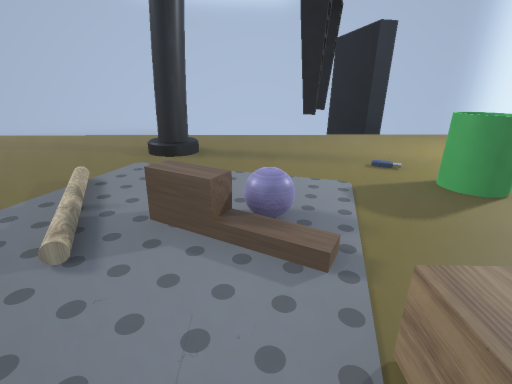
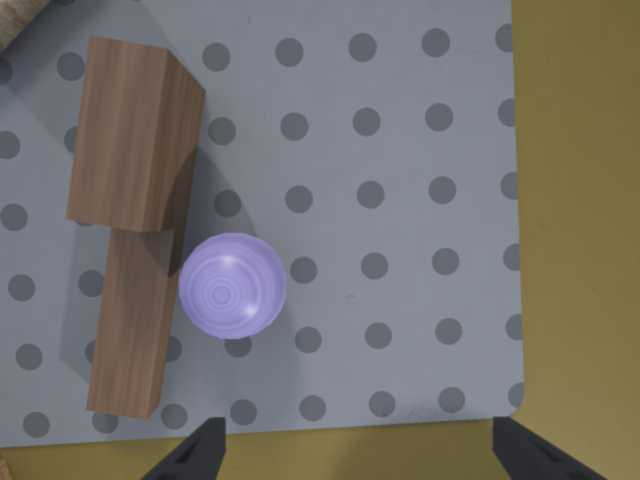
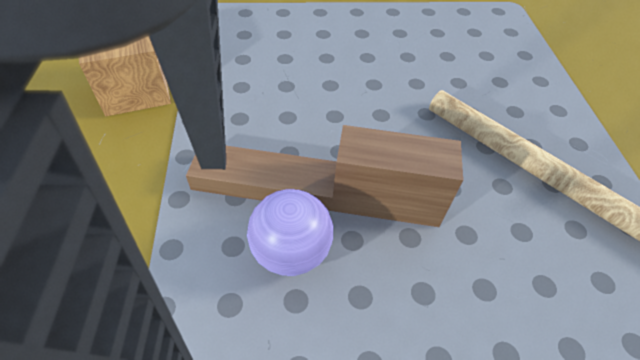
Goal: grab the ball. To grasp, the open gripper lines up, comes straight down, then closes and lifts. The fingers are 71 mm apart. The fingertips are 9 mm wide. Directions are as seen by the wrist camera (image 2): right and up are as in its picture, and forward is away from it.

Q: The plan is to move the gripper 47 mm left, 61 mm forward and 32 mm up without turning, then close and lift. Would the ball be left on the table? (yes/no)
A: no

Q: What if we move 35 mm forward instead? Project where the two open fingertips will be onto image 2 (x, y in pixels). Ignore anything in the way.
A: [249, 385] and [449, 384]

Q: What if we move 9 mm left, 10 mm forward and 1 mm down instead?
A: [203, 420] and [446, 420]
